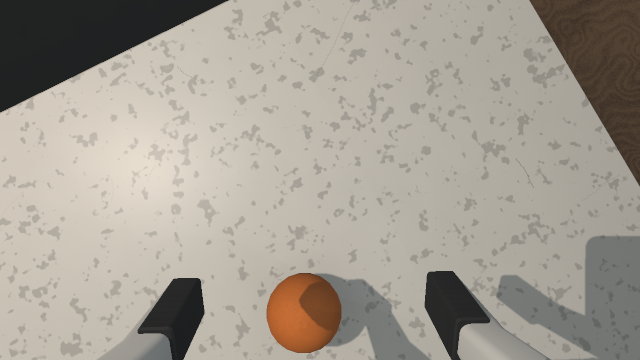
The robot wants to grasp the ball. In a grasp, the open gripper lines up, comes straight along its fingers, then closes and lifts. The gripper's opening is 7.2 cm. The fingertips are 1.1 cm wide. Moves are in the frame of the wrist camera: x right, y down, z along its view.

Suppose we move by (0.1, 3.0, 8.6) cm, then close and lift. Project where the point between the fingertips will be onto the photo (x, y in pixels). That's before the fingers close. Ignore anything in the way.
(318, 296)

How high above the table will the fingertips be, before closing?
1.3 cm

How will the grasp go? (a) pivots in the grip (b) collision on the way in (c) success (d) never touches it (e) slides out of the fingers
c
